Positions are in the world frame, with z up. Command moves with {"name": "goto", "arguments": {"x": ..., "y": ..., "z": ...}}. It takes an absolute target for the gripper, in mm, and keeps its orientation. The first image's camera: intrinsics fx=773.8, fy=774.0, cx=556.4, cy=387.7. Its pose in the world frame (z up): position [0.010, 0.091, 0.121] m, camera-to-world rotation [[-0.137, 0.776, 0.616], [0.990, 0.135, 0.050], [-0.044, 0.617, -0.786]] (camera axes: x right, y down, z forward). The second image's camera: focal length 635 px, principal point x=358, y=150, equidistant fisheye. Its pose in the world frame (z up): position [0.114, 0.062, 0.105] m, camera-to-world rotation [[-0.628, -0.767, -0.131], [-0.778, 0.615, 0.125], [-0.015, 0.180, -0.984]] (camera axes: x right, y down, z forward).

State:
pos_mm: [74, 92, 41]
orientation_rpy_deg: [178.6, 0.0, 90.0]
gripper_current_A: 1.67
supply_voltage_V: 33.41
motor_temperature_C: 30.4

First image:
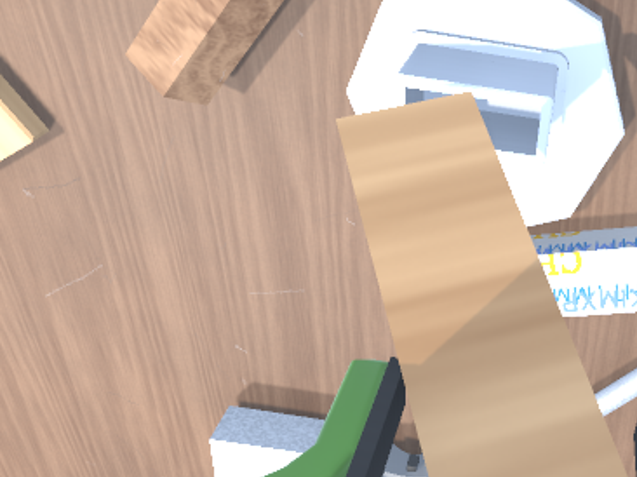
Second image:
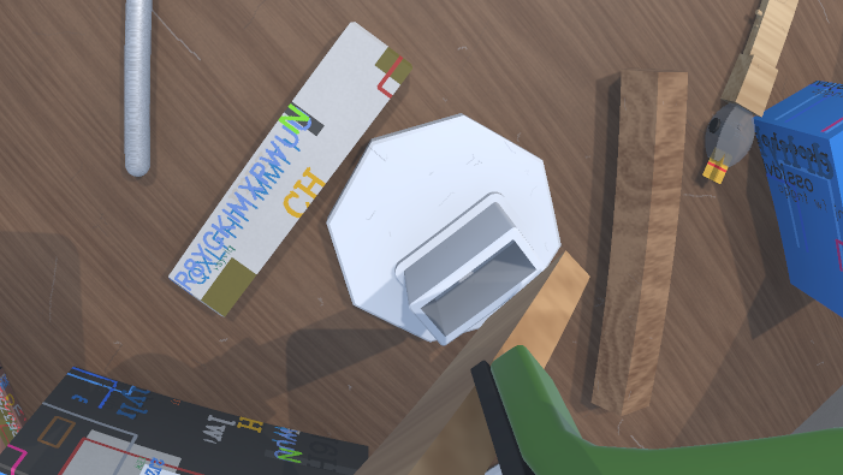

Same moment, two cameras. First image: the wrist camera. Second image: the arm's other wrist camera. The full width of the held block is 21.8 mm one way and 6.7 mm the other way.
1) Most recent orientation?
[178.6, 0.0, 90.0]
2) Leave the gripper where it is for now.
{"name": "goto", "arguments": {"x": 74, "y": 92, "z": 41}}
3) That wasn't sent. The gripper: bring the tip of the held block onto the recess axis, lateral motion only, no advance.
{"name": "goto", "arguments": {"x": 77, "y": 101, "z": 41}}
